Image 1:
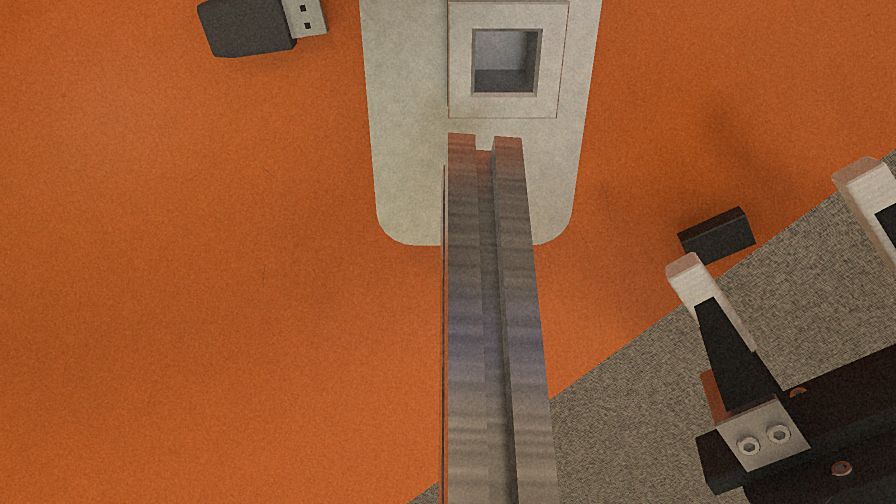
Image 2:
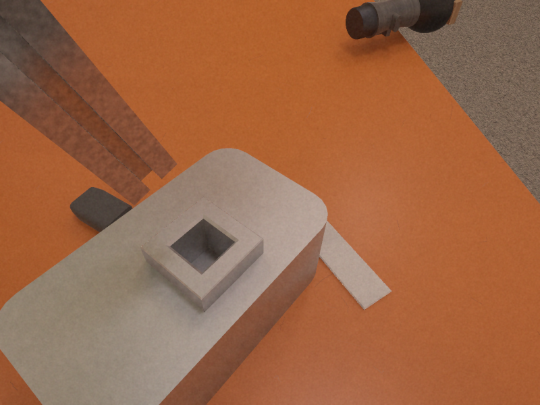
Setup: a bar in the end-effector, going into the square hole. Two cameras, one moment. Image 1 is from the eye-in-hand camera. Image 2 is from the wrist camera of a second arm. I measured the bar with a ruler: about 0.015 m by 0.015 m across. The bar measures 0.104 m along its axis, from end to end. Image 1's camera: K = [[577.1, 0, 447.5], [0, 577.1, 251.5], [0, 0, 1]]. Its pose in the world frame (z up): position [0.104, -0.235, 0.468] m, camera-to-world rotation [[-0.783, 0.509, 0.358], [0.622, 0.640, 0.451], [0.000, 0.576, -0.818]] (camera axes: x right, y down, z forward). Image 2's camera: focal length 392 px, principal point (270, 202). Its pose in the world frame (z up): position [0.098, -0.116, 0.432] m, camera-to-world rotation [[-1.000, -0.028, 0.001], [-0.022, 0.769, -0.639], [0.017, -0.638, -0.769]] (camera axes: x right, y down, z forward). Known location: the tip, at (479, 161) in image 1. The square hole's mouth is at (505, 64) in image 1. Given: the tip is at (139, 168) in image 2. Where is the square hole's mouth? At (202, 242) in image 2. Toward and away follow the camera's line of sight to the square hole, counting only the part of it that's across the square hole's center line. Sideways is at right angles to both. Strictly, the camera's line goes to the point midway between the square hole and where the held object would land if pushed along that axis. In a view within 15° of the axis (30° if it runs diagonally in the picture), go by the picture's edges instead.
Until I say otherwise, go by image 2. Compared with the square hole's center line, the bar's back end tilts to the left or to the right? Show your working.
Tip at (139, 168)
30 mm back along its center line: (62, 94)
If it were straight, that would be at (104, 64)
The difference has a component of 46.8 px to the left
At about 5.34 px/mm, that's 46.8 / 5.34 = 8.8 mm
Its back end leans asin(8.8 / 30) = 17° that way, so its tip points to the right
So: left
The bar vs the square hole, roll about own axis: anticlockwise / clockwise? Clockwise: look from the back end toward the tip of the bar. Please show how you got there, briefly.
Across its tip, its midline runs from (118, 188) to (160, 148)
Matched to the square hole, that would run from (119, 190) to (158, 147)
So it's rolled about 6° clockwise
So: clockwise
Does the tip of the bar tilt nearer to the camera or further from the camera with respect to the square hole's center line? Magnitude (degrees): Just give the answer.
further, 10°
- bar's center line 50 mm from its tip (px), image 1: (489, 385)
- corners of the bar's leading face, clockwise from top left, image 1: (447, 132), (521, 137), (507, 187), (441, 182)
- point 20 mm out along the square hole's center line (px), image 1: (512, 91)
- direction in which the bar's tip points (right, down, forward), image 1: [0.00, -0.82, 0.58]
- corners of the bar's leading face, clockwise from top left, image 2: (103, 173), (144, 134), (177, 164), (134, 205)
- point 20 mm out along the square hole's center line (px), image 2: (194, 205)
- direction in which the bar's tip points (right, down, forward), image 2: [0.20, 0.40, 0.89]
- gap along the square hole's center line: 37.2 mm
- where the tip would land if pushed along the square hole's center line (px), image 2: (166, 246)
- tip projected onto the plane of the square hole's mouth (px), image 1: (473, 98)
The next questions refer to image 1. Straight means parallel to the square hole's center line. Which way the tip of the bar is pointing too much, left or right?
It points too much to the right.
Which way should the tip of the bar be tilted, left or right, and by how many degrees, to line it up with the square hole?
Left, 4 degrees
